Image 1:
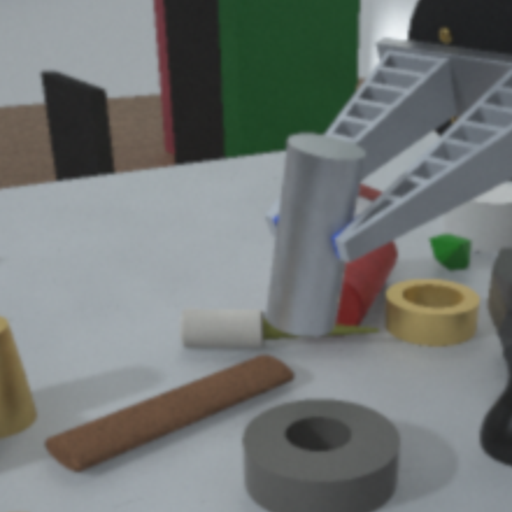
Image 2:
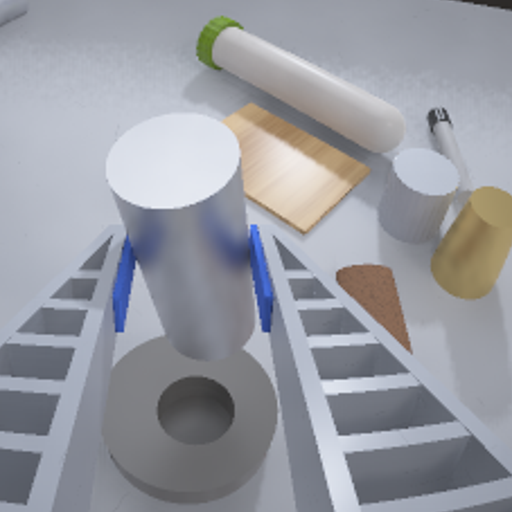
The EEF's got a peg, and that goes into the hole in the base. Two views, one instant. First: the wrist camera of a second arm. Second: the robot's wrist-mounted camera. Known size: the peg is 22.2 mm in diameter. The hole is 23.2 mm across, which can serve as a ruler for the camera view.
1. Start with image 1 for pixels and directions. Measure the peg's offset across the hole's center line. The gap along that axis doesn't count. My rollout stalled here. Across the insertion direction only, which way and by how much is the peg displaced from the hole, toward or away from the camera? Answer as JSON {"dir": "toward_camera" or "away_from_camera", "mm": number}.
{"dir": "toward_camera", "mm": 1.8}
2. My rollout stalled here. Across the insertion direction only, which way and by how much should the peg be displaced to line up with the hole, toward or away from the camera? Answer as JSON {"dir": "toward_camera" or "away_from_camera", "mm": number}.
{"dir": "away_from_camera", "mm": 1.8}
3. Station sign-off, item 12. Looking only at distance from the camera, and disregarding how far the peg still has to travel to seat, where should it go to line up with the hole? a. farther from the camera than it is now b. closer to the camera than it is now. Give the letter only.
a
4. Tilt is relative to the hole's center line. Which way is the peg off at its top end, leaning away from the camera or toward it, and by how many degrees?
Toward the camera, 3°
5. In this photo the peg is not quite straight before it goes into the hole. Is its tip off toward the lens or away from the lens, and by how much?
Away from the lens, 3°
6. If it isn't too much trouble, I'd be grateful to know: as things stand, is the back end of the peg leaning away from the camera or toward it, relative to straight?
Toward
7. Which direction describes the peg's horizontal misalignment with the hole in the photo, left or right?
Left
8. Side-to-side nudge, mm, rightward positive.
6.2 mm
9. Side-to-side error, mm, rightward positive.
-6.2 mm
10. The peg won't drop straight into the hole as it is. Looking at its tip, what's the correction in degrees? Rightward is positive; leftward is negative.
+8°
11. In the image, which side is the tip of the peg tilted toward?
Left
